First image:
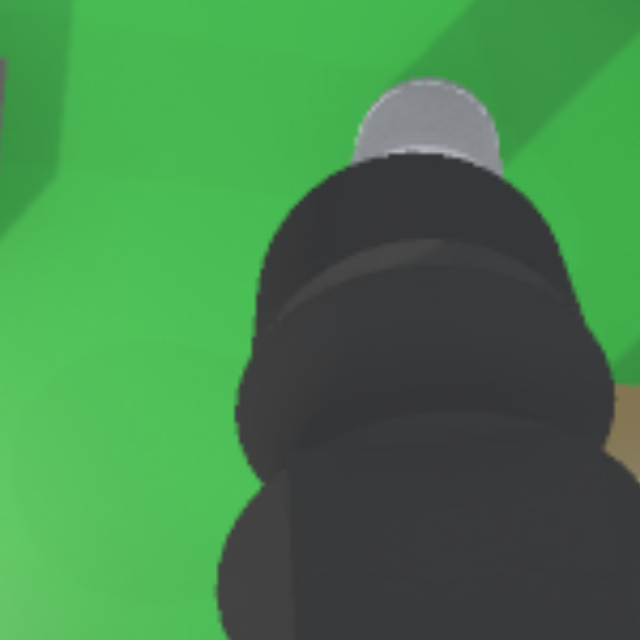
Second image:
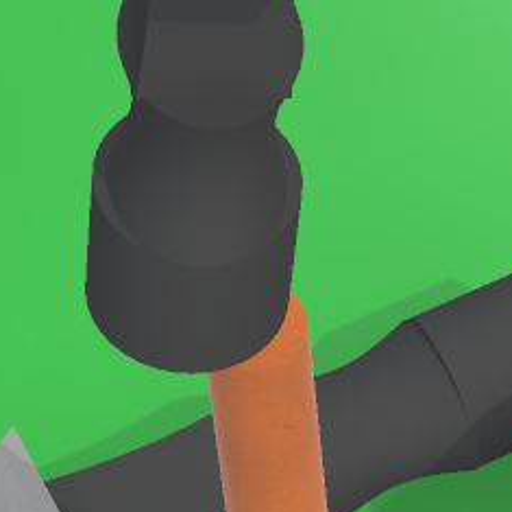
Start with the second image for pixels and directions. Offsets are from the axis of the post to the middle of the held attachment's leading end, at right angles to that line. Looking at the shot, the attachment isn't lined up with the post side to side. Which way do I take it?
Right
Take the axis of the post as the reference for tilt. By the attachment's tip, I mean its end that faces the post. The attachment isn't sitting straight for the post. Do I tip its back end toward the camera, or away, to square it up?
Toward
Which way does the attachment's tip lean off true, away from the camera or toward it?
Toward
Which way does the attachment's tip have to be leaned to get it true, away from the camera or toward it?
Away
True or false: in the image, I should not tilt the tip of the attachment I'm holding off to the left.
True
